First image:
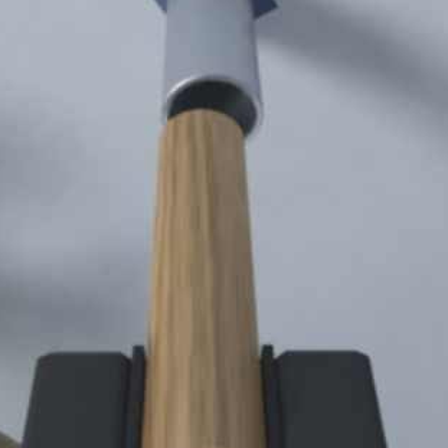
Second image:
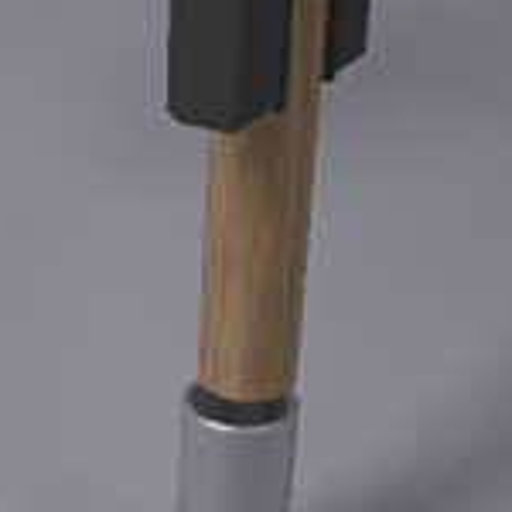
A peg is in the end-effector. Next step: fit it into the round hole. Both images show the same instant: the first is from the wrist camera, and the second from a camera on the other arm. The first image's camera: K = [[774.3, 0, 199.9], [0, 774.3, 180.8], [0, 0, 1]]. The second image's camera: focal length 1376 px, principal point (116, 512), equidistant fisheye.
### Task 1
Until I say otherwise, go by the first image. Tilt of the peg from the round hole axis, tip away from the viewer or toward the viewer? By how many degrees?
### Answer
0°

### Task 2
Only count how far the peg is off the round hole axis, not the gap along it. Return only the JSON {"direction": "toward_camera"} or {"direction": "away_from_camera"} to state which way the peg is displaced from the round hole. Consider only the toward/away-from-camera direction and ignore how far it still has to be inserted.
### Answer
{"direction": "away_from_camera"}

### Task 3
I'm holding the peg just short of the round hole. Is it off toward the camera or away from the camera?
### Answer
It's off away from the camera.

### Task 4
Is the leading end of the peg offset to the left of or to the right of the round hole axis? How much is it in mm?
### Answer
left, 2 mm

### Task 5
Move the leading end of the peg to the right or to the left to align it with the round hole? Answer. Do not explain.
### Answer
right
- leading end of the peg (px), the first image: (201, 144)
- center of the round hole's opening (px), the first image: (212, 117)
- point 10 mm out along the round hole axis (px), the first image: (213, 149)
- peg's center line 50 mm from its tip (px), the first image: (203, 363)
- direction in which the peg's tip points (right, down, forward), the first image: [0.00, -0.67, 0.74]
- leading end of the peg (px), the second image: (247, 375)
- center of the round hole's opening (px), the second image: (240, 398)
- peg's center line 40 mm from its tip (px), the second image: (261, 148)
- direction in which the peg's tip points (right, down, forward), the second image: [-0.01, 0.82, 0.58]
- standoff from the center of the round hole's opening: 6 mm
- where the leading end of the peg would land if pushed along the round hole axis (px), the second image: (245, 406)
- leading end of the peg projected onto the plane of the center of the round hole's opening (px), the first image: (201, 124)

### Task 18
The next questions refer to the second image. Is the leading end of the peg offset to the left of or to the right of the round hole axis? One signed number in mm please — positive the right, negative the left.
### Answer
1

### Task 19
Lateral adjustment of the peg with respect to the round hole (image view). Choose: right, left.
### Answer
Left
